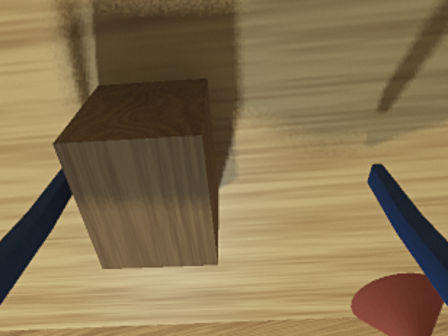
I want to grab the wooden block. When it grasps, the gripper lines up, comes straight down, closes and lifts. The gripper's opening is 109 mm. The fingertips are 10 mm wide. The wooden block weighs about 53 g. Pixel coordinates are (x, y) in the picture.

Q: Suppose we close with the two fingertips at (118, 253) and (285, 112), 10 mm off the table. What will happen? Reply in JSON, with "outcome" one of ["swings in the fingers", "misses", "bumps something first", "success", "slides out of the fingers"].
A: {"outcome": "slides out of the fingers"}
